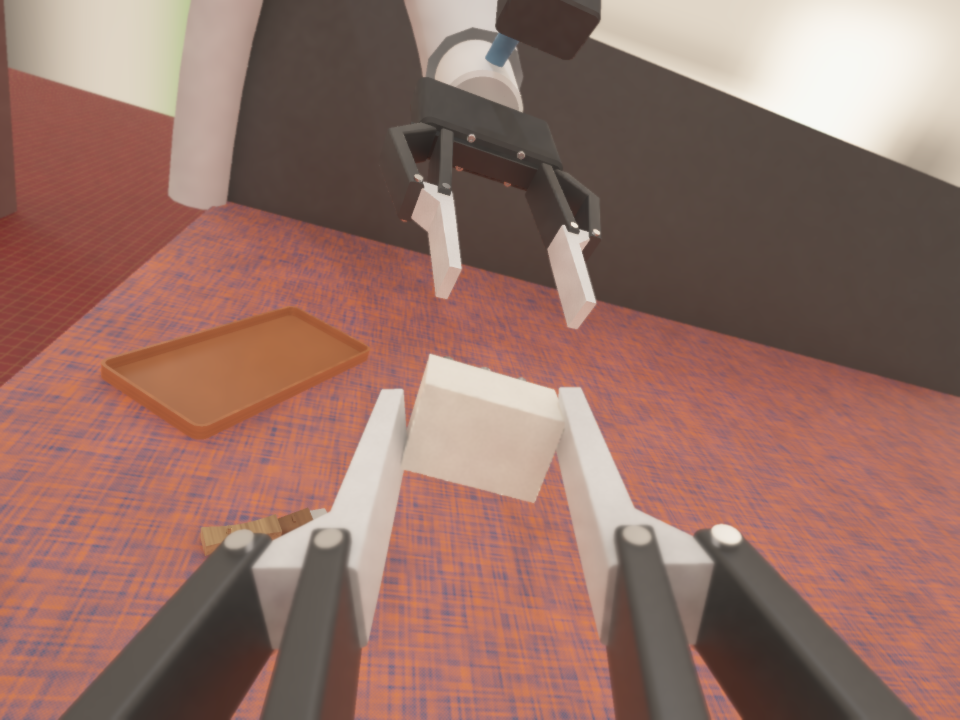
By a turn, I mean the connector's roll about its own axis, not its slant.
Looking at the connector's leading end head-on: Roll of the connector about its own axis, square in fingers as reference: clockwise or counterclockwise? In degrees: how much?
counterclockwise, 18°

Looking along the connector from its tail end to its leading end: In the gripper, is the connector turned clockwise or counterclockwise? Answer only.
clockwise

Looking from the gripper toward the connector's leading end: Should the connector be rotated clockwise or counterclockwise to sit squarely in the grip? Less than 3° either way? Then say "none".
counterclockwise
